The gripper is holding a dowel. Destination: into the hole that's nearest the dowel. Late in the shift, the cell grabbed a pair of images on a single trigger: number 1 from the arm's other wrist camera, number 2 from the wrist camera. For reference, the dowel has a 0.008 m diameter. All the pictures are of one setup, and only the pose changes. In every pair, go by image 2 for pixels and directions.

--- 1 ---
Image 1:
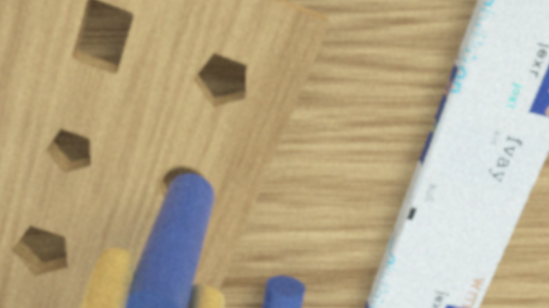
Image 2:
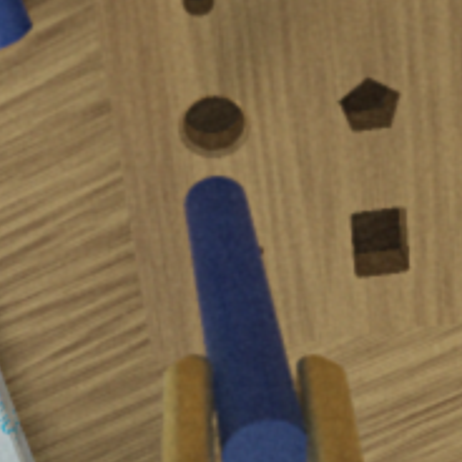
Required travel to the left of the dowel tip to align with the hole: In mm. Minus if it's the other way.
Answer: -1.0
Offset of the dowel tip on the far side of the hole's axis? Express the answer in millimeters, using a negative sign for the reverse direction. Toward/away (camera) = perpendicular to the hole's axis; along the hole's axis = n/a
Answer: 4.4
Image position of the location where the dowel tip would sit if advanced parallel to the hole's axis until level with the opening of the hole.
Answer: (210, 156)
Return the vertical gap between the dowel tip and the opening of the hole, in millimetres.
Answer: 10.8 mm

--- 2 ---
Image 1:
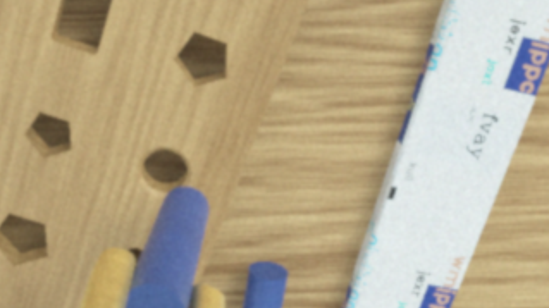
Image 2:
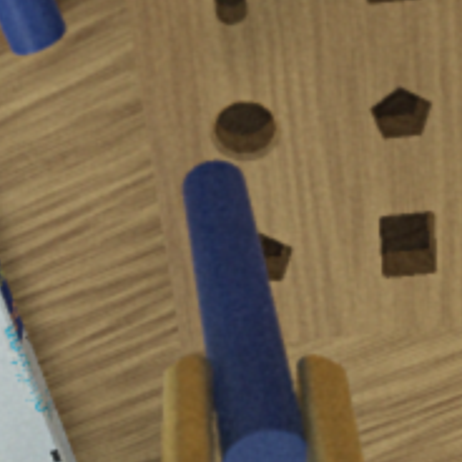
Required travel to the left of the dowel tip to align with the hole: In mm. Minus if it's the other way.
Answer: -4.5
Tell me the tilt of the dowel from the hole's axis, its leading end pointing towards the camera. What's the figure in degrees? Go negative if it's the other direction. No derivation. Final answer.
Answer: 2.3
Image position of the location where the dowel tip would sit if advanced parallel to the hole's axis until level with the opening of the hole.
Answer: (211, 131)
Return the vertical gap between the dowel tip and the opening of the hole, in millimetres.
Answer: 11.8 mm

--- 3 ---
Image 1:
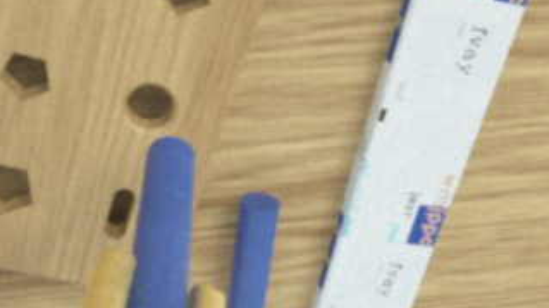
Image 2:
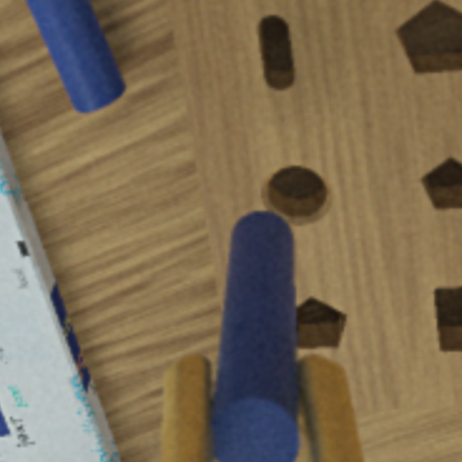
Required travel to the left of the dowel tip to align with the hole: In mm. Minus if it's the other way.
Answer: -4.1
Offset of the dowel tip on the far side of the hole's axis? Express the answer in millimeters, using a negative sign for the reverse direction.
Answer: -1.5
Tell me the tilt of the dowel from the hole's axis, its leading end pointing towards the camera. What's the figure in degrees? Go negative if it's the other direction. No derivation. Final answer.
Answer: -10.5
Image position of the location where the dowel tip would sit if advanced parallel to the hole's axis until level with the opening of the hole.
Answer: (267, 182)
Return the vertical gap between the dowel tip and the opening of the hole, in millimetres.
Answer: 12.7 mm

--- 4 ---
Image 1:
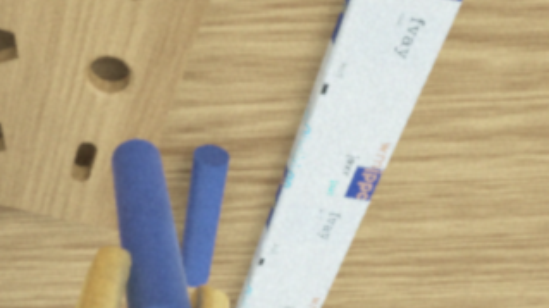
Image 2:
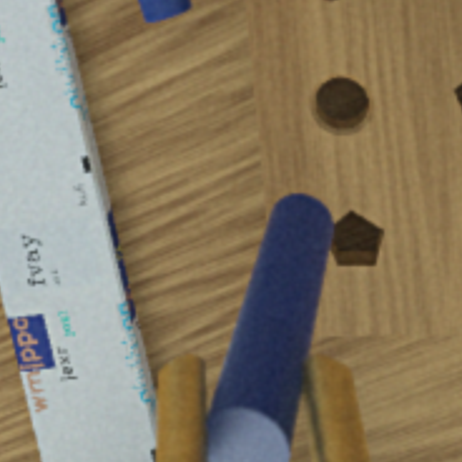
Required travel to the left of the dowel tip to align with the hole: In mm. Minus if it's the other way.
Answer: -4.1
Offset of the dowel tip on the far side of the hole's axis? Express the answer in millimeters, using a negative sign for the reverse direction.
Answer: 6.0
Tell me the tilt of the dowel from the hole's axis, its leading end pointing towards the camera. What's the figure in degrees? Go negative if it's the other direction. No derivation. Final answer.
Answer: 7.2
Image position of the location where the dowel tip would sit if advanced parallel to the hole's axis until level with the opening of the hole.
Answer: (311, 139)
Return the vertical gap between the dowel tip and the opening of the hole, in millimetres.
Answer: 30.4 mm

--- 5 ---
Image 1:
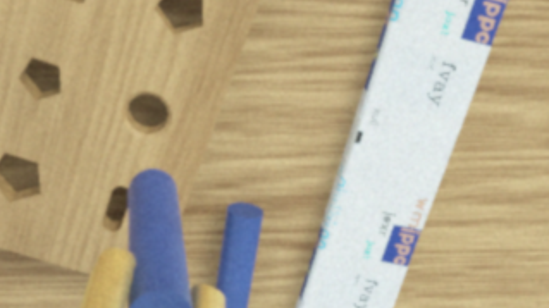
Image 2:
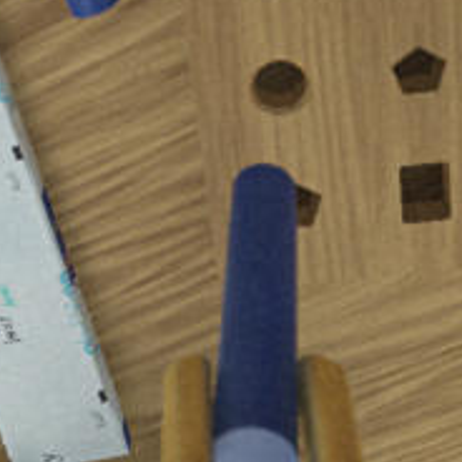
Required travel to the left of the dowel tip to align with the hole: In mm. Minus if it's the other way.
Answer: -4.2
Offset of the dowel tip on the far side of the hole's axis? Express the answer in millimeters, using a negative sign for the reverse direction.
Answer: -2.7
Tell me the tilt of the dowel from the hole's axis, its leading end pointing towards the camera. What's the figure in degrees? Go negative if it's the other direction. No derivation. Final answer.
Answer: 1.2
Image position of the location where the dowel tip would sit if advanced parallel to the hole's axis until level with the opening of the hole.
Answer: (250, 75)
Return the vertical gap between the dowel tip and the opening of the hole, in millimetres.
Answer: 28.3 mm
